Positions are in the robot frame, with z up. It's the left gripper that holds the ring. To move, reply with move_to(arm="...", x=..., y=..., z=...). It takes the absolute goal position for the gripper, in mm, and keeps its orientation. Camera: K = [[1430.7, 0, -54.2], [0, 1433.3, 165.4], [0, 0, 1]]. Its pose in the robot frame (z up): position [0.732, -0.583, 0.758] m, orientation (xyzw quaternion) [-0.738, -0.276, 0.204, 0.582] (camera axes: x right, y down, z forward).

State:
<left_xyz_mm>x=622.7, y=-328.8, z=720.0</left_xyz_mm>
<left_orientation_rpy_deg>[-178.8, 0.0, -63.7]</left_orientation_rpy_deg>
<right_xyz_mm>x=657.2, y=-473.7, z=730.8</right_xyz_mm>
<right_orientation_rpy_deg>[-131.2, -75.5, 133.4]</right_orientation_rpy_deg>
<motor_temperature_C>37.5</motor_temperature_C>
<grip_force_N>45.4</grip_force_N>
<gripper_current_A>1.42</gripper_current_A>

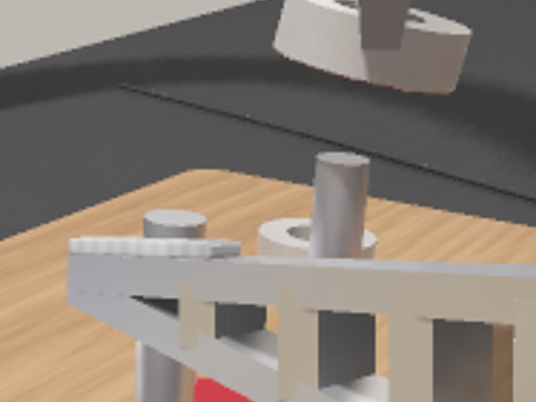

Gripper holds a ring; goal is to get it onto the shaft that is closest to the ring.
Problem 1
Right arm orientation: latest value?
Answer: [-131.2, -75.5, 133.4]

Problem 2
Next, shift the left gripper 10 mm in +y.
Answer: move_to(arm="left", x=622.7, y=-318.8, z=720.0)
